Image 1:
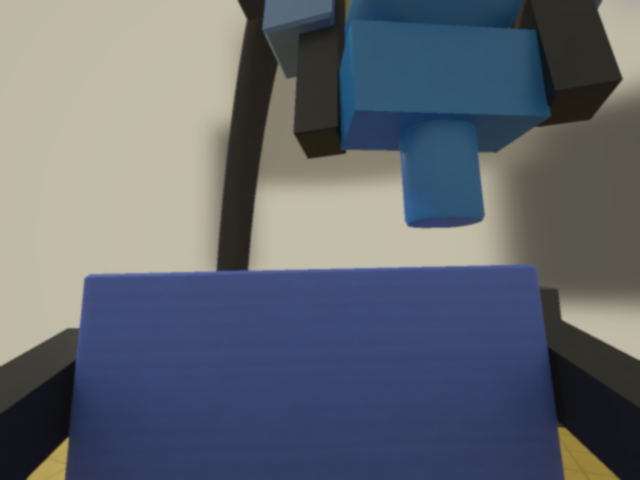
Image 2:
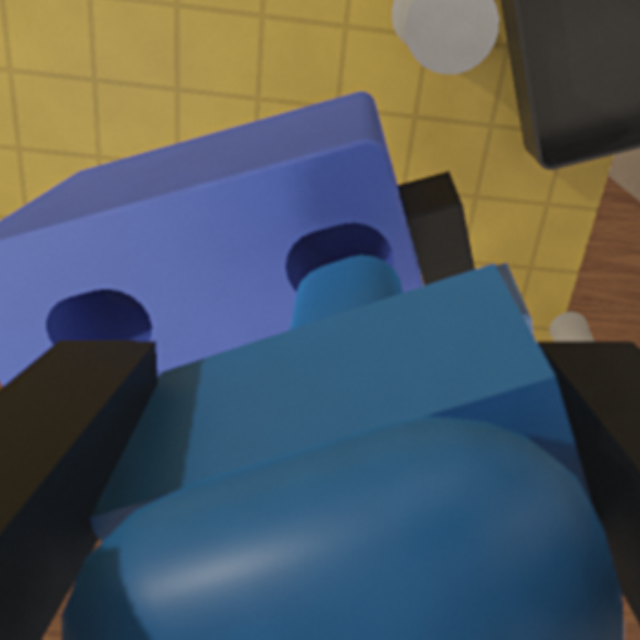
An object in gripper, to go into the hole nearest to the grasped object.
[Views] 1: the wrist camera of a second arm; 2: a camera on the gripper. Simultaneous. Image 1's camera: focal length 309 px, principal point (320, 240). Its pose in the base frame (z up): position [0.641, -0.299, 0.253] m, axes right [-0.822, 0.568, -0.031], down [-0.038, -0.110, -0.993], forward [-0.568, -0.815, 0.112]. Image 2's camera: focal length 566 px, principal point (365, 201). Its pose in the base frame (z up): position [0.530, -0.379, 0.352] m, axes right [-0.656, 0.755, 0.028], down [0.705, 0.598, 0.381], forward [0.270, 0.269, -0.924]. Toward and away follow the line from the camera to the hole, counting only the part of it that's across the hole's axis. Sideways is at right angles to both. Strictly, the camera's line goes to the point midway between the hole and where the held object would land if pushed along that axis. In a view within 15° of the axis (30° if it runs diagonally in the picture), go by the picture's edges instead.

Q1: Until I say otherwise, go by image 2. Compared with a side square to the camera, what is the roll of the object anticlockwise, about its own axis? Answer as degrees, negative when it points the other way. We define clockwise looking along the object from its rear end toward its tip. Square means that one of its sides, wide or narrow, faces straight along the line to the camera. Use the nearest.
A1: 20.6
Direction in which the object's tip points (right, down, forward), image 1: [0.02, 0.99, -0.16]
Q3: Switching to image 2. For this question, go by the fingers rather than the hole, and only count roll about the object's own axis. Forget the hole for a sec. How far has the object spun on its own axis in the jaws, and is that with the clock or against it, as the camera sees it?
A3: 20.6 degrees against the clock
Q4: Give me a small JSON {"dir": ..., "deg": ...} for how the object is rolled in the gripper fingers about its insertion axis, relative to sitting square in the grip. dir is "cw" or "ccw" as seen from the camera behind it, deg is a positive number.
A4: {"dir": "ccw", "deg": 20.6}
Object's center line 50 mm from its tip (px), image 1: (428, 46)
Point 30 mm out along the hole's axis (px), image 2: (335, 353)
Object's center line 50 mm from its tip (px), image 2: (347, 549)
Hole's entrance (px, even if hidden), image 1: (439, 270)
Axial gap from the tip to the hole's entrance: 12 mm
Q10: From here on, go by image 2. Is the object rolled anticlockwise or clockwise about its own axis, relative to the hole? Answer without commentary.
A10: Anticlockwise
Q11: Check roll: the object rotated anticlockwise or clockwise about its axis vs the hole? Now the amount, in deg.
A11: Anticlockwise, 4.1°
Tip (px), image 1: (443, 222)
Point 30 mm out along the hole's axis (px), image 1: (430, 155)
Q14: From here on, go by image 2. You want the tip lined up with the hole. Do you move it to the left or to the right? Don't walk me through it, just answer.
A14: Left
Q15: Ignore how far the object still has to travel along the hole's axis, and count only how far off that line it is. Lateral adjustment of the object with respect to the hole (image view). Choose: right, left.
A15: Left
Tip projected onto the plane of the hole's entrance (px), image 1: (448, 270)
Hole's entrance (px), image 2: (339, 264)
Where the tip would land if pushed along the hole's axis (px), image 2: (349, 264)
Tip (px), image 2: (349, 293)
